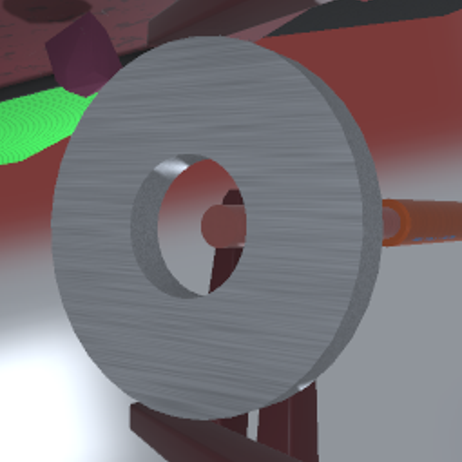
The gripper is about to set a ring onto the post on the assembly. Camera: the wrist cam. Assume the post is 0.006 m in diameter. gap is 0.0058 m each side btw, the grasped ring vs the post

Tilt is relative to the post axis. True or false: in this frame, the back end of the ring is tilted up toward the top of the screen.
True
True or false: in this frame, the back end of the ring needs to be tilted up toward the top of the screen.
False
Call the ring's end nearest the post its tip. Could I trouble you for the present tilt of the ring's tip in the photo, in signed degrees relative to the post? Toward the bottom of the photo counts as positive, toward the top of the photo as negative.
+2°
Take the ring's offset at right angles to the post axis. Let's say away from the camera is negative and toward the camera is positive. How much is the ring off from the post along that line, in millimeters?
+4.0 mm
